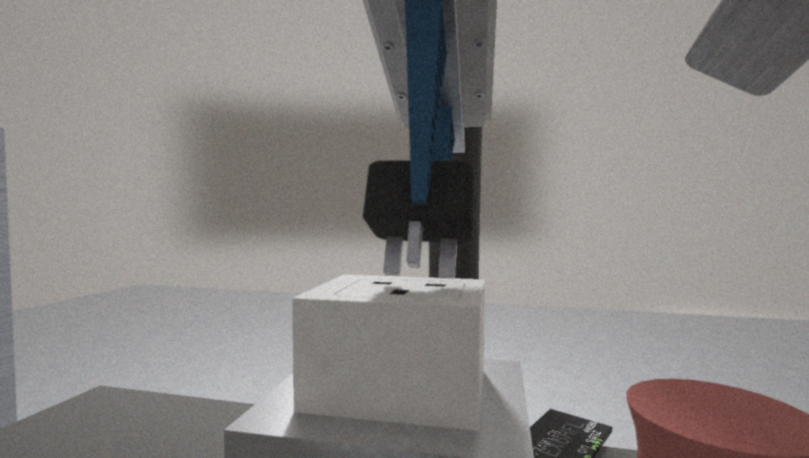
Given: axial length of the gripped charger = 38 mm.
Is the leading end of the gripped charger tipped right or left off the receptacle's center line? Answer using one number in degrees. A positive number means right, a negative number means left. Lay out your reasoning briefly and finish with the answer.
Leading end at [415, 270]
20 mm back along its center line: [419, 220]
If it were straight, that would be at [415, 217]
The difference has a component of 4.1 px right
At about 2.63 px/mm, that's 4.1 / 2.63 = 1.6 mm
Its top leans asin(1.6 / 20) = 5° that way, so its leading end points left
Answer: -5

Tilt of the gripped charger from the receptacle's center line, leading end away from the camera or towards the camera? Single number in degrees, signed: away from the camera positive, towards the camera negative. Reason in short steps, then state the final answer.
If it were straight, the gripped charger would be seen about 82° from end-on
It's seen about 103° from end-on
Its top leans 103 - 82 = 21° away from the camera, so its leading end points towards the camera
Answer: -21

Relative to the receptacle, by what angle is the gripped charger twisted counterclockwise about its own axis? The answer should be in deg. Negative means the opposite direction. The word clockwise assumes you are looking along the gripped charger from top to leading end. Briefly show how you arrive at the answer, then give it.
Across its leading end, its midline runs from [378, 269] to [453, 272]
Matched to the receptacle, that would run from [379, 269] to [453, 272]
So it's rolled about 2° counterclockwise
Answer: 2

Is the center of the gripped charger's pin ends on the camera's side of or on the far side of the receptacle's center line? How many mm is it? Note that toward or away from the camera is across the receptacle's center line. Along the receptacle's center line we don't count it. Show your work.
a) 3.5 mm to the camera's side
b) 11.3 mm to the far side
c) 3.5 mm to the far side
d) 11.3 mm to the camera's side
Leading end at [415, 270], receptacle at [403, 288]
Gap along the axis ≈ 7.3 mm
Pushed straight in, it lands at [415, 290]
Its miss has a component of 1.7 px towards the camera
Scale that way ≈ 0.49 px/mm
Offset = 1.7 / 0.49 = 3.5 mm
Answer: a

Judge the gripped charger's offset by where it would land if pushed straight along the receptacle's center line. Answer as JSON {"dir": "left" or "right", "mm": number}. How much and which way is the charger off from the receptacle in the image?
{"dir": "right", "mm": 4.5}
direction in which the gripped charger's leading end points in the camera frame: [-0.09, 0.95, -0.31]
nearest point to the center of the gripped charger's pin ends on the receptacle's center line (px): [403, 269]
